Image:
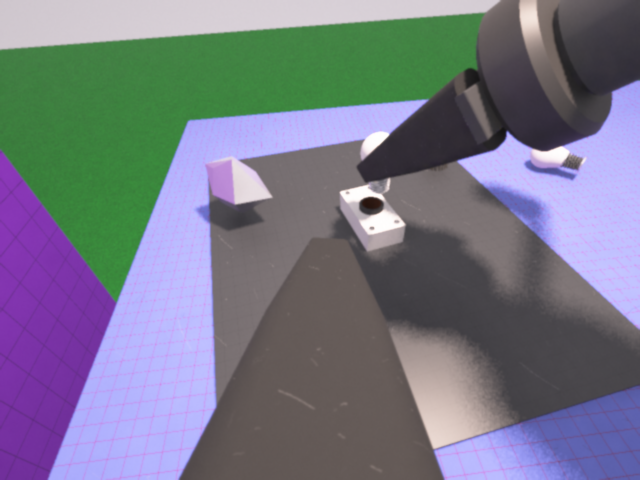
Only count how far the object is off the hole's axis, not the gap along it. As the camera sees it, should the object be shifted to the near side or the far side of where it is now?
the far side
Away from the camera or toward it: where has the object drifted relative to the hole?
Toward it
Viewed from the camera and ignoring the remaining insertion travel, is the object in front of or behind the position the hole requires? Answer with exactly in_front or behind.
in_front
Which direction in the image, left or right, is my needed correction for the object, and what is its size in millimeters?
Left, 5.4 mm
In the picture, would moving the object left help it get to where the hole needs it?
Yes
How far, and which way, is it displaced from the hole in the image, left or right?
5.4 mm right
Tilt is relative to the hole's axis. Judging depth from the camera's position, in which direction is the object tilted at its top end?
Toward the camera's position
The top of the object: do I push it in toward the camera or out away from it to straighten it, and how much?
Out away from the camera, 7 degrees
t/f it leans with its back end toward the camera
true
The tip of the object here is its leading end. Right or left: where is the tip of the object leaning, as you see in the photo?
right
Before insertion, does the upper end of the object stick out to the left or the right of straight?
left
